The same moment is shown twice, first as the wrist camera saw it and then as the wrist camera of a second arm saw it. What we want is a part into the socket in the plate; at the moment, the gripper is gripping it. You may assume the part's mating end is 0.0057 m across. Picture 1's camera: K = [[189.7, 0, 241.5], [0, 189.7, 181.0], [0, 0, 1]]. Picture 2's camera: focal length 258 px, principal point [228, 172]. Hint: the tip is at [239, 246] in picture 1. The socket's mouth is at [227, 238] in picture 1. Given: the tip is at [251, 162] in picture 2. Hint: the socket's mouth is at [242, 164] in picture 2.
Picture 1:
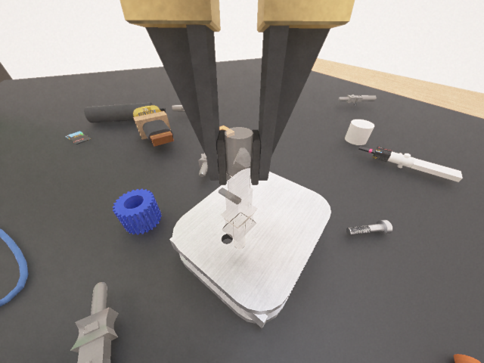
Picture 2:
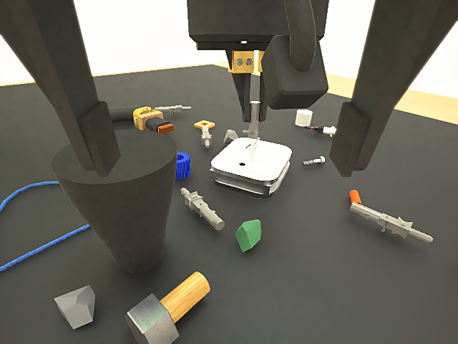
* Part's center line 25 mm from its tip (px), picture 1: [239, 212]
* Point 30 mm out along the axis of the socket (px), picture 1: [223, 202]
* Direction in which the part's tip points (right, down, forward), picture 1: [0.00, 0.78, 0.62]
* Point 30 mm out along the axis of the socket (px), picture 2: [243, 137]
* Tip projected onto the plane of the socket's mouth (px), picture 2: [250, 167]
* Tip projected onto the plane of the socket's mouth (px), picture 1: [239, 251]
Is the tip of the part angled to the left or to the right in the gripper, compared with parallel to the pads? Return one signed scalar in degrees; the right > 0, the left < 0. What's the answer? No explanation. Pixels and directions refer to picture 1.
0
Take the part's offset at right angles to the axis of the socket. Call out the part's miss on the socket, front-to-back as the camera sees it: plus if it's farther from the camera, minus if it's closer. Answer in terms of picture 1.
-8 mm
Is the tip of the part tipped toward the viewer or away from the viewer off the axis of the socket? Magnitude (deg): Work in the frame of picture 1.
3° toward
